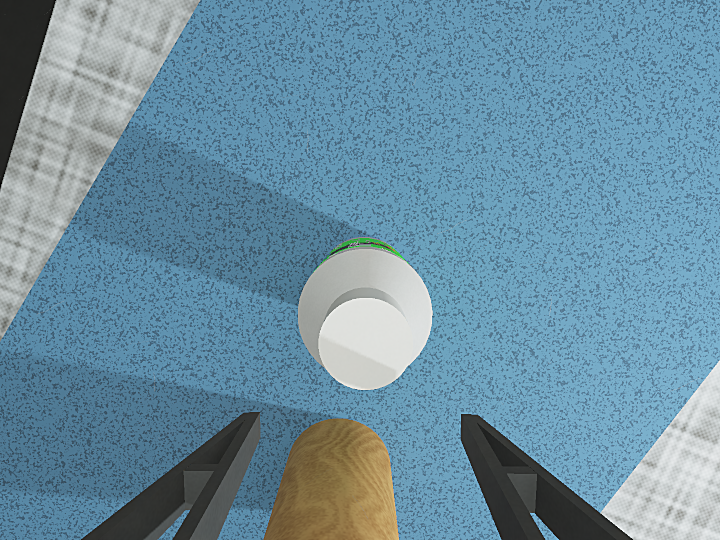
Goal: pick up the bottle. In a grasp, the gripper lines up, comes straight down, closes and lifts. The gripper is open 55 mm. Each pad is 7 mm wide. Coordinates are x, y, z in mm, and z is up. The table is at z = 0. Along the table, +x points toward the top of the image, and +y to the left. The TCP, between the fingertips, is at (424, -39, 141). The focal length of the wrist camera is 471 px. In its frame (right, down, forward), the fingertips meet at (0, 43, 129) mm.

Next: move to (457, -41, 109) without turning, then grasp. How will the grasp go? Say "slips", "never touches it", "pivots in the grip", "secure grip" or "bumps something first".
slips
